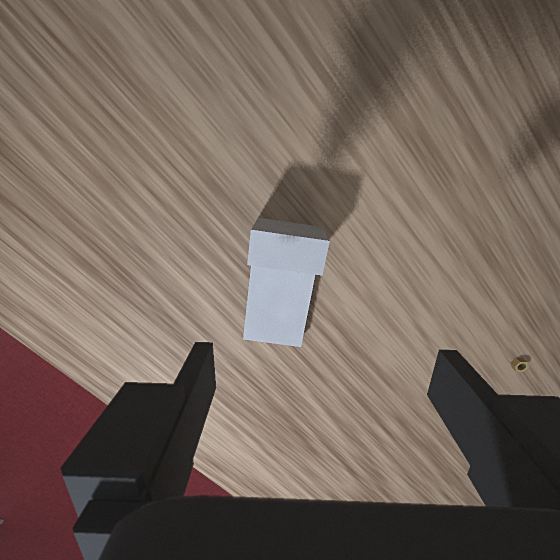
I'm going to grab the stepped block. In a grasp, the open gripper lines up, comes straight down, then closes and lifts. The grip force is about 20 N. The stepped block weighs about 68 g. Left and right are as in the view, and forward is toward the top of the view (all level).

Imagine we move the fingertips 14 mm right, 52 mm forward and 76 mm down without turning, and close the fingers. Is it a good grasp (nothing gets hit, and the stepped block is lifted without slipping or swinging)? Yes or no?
No

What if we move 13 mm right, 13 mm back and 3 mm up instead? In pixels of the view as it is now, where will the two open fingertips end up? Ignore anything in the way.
(247, 396) and (462, 403)

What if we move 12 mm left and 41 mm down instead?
(210, 315) and (373, 320)

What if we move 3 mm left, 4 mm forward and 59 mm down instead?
(233, 294) and (381, 299)
